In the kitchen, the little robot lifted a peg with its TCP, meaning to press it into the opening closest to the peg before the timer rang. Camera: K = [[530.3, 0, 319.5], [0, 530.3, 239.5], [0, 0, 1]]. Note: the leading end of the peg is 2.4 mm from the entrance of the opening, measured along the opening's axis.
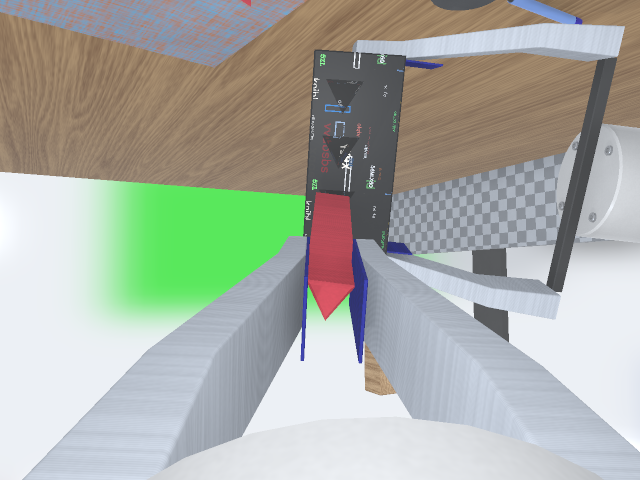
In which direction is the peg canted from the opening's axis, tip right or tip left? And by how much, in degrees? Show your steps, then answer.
Tip at [331, 202]
50 mm back along its center line: [330, 243]
If it were straight, that would be at [332, 225]
The difference has a component of 2.5 px left
At about 2.71 px/mm, that's 2.5 / 2.71 = 0.9 mm
Its tail end leans asin(0.9 / 50) = 1° that way, so its tip points right
Final answer: right, 1 degree

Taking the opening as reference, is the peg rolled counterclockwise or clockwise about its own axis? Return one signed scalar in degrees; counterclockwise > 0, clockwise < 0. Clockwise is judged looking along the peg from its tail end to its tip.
-4

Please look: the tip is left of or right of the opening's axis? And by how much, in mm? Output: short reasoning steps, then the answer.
Tip at [331, 202], opening at [336, 200]
Gap along the axis ≈ 2.4 mm
Pushed straight in, it lands at [331, 201]
Its miss has a component of 4.8 px left
Scale that way ≈ 2.16 px/mm
Offset = 4.8 / 2.16 = 2.2 mm
Final answer: left, 2.2 mm

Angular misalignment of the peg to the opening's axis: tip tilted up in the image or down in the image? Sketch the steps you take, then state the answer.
Tip at [331, 202]
50 mm back along its center line: [330, 243]
If it were straight, that would be at [332, 225]
The difference has a component of 17.7 px down in the image
At about 2.64 px/mm, that's 17.7 / 2.64 = 6.7 mm
Its tail end leans asin(6.7 / 50) = 8° that way, so its tip points up in the image
Final answer: up
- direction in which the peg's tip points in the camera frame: [0.03, -0.37, 0.93]
